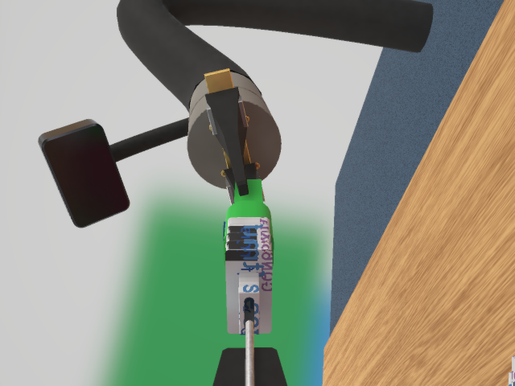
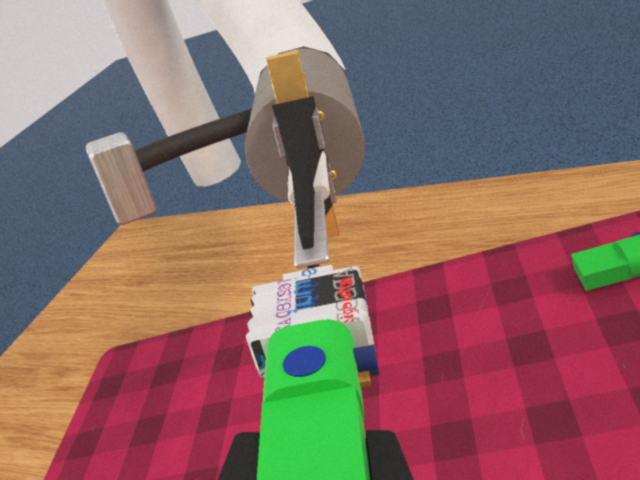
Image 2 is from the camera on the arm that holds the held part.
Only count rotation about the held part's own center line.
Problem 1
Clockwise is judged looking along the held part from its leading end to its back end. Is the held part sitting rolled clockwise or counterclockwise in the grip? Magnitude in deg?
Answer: Clockwise, 12°
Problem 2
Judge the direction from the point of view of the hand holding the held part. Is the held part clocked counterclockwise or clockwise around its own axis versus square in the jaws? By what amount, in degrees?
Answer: Counterclockwise, 12°
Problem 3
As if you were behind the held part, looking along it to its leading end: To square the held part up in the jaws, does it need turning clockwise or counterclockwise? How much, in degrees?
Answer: Clockwise, 12°
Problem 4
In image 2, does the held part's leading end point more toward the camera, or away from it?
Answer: Away
